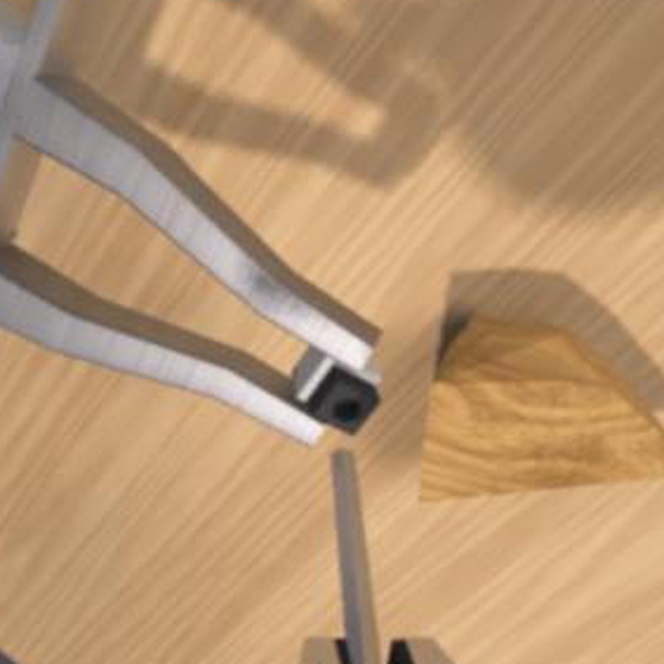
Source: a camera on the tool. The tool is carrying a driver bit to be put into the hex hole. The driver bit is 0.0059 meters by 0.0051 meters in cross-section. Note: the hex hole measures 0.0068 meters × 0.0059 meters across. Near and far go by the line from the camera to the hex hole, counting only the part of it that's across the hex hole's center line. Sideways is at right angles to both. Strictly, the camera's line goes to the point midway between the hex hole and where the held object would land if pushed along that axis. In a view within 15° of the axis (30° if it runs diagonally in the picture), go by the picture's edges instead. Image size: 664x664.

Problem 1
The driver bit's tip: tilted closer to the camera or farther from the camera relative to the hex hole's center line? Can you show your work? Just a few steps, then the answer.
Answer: If it were straight, the driver bit would be seen about 36° from end-on
It's seen about 30° from end-on
Its rear end leans 36 - 30 = 6° closer to the camera, so its tip points farther from the camera
Final answer: Farther
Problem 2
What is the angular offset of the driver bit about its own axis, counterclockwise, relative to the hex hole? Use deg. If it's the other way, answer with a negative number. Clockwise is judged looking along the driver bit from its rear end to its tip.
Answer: 12
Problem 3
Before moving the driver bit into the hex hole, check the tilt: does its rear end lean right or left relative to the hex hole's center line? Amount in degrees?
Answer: Left, 5°
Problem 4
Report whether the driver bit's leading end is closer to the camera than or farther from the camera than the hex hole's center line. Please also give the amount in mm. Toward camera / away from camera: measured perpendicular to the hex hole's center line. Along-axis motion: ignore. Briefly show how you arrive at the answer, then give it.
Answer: Tip at [343, 458], hex hole at [346, 410]
Gap along the axis ≈ 15.1 mm
Pushed straight in, it lands at [331, 420]
Its miss has a component of 5.7 px farther from the camera
Scale that way ≈ 3.66 px/mm
Offset = 5.7 / 3.66 = 1.6 mm
Final answer: Farther, 1.6 mm
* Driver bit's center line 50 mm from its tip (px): [359, 608]
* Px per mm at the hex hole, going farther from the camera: 3.7
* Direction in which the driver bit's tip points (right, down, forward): [0.13, -0.49, 0.86]
